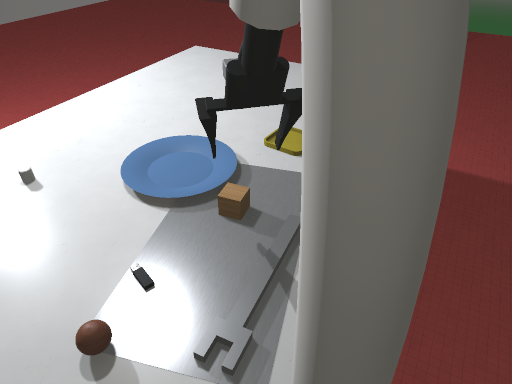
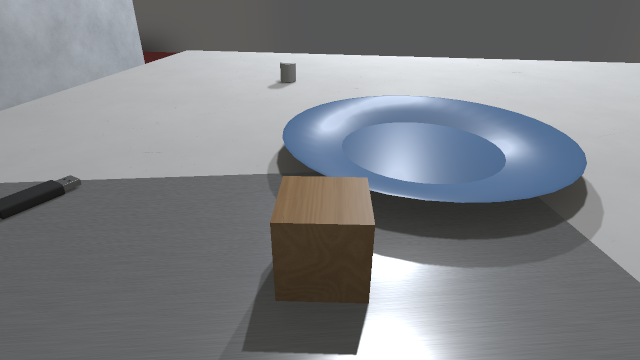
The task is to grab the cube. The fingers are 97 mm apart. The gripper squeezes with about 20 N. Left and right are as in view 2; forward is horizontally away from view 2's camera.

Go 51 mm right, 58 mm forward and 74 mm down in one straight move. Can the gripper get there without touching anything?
Yes
